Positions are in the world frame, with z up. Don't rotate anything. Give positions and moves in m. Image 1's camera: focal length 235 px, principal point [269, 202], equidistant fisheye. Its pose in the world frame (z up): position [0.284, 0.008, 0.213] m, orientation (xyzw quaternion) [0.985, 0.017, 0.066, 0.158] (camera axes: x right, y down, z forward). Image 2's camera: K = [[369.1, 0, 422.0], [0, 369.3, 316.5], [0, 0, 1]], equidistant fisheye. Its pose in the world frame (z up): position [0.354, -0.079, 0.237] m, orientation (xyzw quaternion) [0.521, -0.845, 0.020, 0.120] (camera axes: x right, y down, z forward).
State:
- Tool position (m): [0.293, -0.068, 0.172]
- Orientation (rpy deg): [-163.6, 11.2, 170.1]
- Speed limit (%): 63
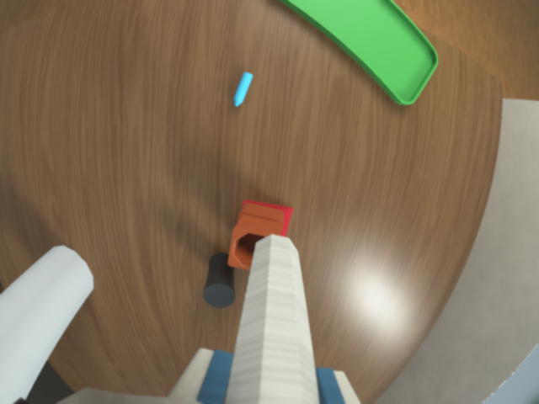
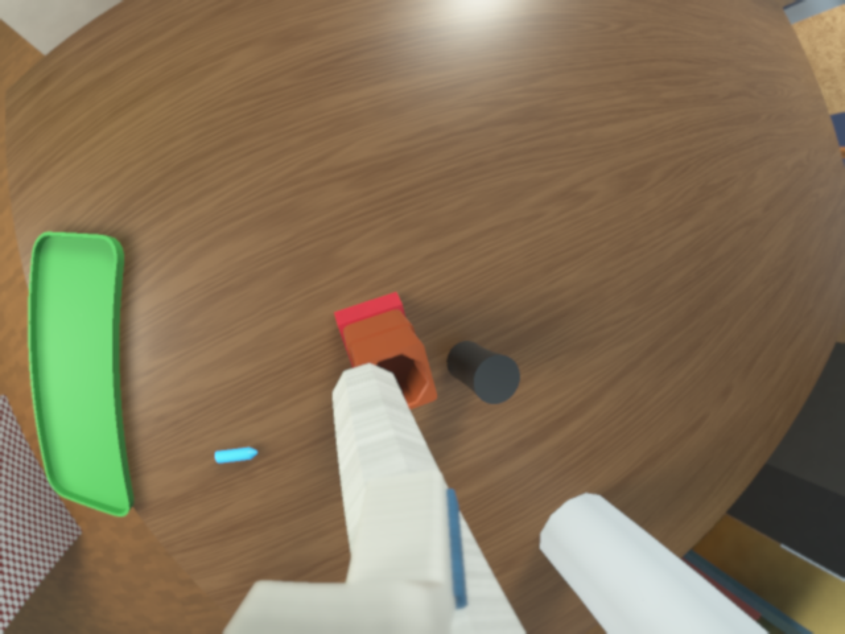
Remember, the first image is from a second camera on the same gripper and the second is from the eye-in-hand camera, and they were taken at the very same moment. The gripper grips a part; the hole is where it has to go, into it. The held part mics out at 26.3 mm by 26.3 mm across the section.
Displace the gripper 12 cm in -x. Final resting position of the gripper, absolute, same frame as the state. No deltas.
[0.173, -0.068, 0.172]

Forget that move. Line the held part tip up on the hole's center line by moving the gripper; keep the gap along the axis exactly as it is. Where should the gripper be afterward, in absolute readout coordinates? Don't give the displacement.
[0.276, -0.082, 0.169]
